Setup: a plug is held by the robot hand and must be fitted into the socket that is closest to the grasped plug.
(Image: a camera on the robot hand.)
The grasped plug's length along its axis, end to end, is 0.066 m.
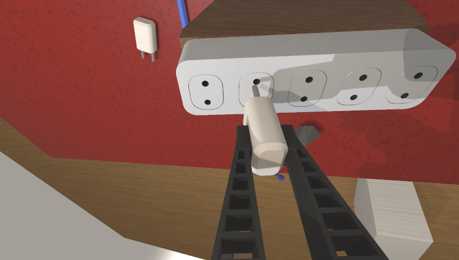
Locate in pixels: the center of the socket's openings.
(255, 91)

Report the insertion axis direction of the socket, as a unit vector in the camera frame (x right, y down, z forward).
[0.02, -0.71, 0.70]

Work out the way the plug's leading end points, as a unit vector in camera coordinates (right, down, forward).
[-0.04, -0.72, 0.69]

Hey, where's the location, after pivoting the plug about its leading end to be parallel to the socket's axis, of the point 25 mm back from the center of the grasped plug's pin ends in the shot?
(256, 117)

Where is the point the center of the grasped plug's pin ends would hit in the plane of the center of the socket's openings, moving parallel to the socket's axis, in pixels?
(252, 91)

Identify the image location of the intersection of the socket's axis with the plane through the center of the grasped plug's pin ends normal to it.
(256, 97)

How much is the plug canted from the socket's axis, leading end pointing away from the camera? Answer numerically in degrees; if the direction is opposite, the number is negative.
-1.4

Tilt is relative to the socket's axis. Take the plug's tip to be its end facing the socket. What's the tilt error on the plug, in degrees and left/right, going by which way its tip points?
3.2° left
